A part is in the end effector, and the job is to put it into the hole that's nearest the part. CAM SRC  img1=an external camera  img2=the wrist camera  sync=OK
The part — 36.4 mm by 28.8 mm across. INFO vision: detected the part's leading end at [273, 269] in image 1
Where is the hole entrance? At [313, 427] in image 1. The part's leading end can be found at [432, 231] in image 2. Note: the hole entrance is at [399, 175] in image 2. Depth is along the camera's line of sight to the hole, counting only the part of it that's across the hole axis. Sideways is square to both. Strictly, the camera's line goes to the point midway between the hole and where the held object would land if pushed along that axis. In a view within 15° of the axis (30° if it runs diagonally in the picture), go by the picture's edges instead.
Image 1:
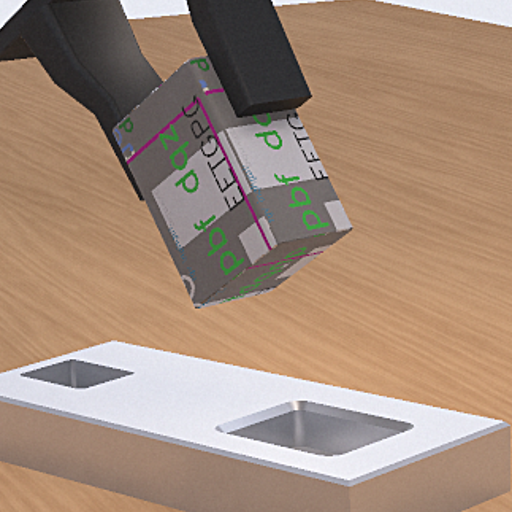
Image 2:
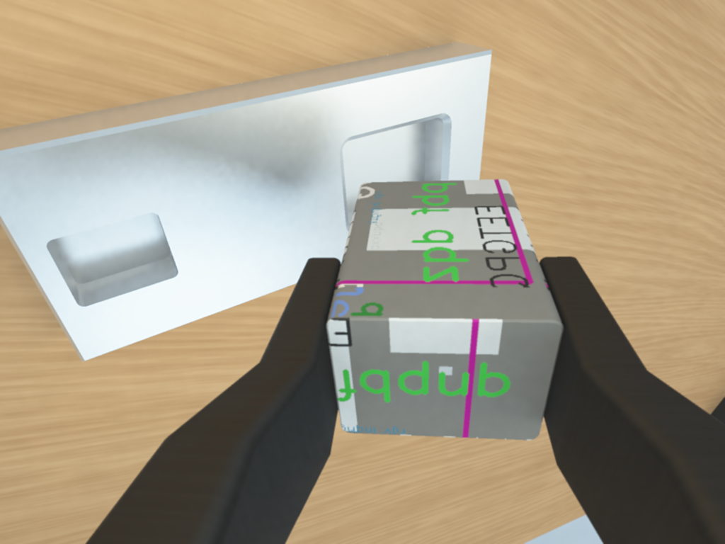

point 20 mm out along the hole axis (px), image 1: [311, 350]
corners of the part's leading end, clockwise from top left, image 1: [192, 310], [278, 243], [356, 227], [269, 292]
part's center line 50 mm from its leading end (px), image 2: [439, 374]
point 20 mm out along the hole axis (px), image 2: [434, 198]
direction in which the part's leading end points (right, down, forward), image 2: [0.10, -0.57, 0.82]
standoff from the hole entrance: 39 mm
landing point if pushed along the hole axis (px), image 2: [360, 179]
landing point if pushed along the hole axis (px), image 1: [278, 415]

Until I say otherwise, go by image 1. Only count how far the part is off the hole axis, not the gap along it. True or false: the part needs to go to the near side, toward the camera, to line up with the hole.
True

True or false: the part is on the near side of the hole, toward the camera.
False

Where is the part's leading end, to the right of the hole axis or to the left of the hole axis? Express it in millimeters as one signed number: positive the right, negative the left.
-9

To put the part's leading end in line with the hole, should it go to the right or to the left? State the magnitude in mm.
right, 9 mm

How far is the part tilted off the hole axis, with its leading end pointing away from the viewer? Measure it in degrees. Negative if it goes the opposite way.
-26

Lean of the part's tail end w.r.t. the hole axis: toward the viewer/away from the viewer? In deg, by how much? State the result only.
away, 26°

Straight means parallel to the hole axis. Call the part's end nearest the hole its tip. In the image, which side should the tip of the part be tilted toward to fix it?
Left

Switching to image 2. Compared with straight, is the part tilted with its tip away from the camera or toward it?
It's tilted with its tip away from the camera.

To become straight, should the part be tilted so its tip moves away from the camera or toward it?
It should be tilted so its tip moves toward the camera.
